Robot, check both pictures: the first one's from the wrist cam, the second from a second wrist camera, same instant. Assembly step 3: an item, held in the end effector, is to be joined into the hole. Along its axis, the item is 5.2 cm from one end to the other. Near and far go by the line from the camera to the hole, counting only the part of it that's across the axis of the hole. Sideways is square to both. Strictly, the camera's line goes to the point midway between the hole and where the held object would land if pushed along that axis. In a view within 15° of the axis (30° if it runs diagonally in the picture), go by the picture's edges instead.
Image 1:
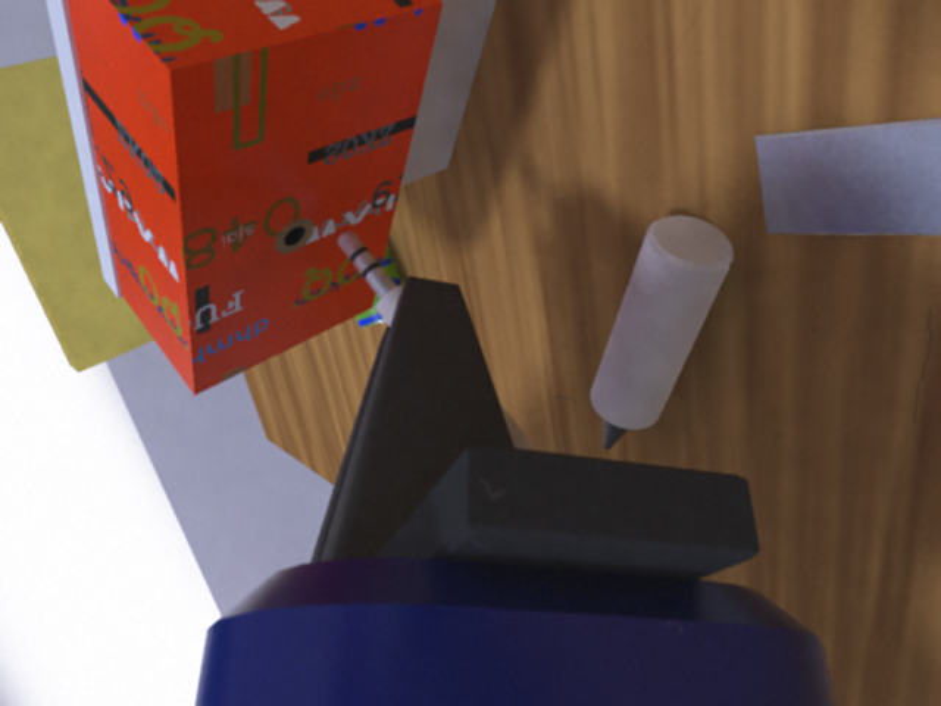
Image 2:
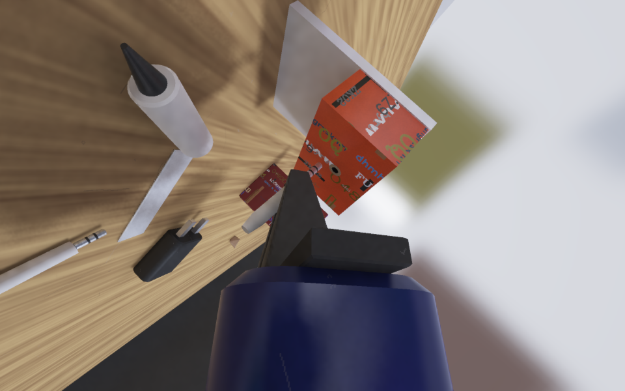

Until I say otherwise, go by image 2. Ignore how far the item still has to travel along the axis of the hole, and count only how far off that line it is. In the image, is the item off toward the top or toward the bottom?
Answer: Top

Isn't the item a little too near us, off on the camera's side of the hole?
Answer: No

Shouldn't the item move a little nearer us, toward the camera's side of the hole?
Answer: Yes

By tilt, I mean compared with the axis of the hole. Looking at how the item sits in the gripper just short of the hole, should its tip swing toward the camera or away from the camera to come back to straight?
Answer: Its tip should swing 7° toward the camera.
